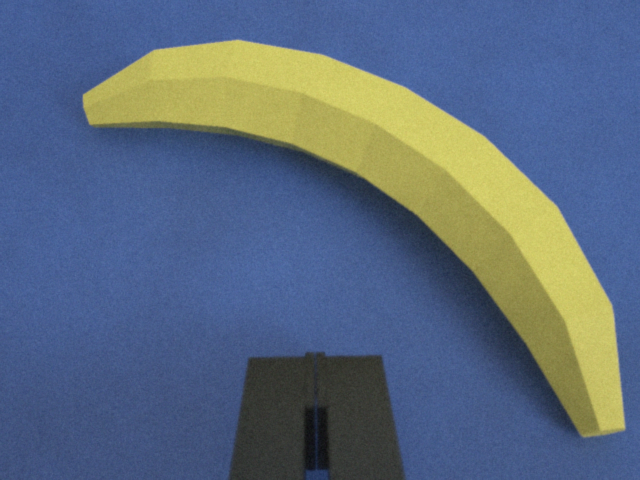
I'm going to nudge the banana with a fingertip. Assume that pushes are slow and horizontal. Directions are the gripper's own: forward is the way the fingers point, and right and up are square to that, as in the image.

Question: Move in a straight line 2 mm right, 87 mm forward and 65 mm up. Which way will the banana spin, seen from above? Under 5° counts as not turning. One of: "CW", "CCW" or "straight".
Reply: CW

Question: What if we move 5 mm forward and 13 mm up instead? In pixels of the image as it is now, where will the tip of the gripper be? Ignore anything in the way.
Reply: (314, 317)

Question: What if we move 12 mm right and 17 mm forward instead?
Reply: (362, 337)
